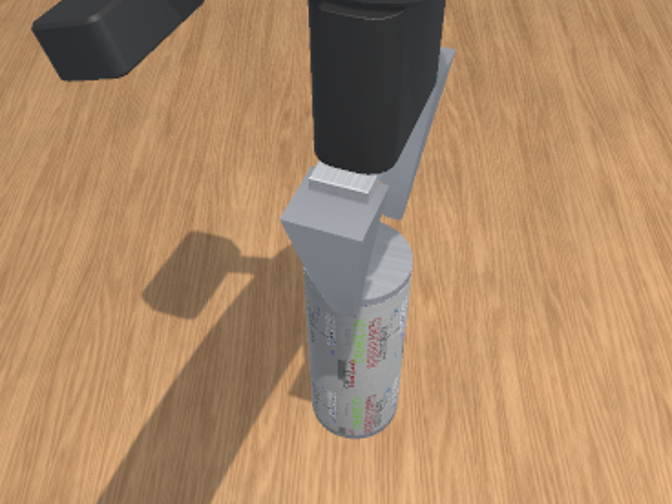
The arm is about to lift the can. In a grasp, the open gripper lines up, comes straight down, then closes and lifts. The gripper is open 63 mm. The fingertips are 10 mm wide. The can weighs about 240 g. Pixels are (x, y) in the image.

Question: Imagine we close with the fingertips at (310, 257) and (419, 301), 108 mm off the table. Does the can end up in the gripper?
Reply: Yes.
